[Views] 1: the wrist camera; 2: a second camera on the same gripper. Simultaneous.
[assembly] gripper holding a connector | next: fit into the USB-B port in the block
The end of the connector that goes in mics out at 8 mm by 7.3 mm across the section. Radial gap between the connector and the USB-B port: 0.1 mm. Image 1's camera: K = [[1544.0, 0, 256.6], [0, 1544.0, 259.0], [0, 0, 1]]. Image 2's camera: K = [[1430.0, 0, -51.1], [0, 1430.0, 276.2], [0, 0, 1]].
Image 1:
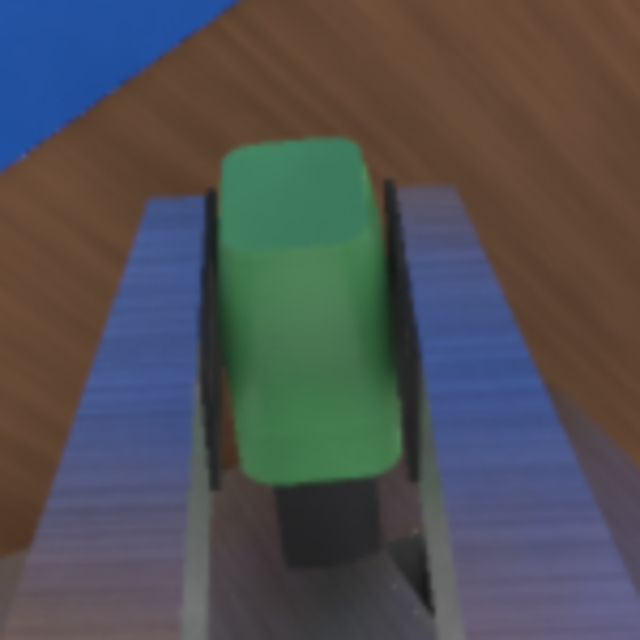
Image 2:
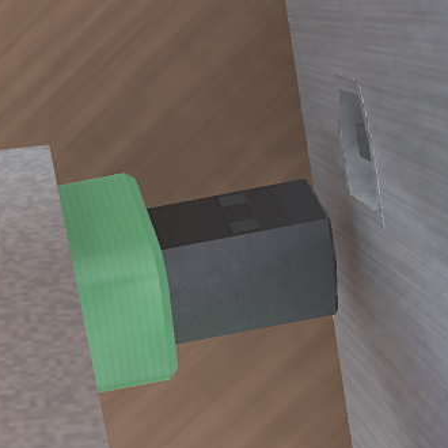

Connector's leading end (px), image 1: [332, 528]
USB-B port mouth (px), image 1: [451, 562]
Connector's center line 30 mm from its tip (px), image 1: [294, 210]
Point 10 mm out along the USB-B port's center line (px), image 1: [443, 465]
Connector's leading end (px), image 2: [321, 240]
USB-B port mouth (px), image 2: [356, 147]
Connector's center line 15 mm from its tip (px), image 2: [113, 280]
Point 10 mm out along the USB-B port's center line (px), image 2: [206, 175]
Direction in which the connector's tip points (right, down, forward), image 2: [0.98, -0.19, -0.04]
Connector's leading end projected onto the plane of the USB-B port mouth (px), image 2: [351, 235]
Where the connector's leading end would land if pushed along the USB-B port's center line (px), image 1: [335, 548]

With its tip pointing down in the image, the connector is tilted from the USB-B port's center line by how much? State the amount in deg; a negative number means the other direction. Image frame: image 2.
0

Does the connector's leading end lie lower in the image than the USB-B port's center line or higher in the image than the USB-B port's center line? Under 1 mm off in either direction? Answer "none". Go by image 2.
Lower

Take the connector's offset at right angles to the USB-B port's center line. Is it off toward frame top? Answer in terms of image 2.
No

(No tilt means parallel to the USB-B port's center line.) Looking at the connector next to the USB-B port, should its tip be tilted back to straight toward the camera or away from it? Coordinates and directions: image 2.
Its tip should be tilted back toward the camera.

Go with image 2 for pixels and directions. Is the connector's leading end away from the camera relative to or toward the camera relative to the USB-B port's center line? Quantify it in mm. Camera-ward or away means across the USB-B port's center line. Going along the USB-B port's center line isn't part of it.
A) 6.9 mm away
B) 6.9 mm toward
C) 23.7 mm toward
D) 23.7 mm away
A

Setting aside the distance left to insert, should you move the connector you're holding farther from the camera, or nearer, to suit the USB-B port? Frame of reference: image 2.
Nearer

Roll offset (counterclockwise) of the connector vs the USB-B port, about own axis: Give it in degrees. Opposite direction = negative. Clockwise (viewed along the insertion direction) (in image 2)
-23

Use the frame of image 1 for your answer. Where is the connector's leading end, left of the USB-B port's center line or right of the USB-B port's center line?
Left

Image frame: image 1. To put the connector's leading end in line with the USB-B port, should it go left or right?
Right

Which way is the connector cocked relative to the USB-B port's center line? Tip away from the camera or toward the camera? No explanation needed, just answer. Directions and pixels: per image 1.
Away
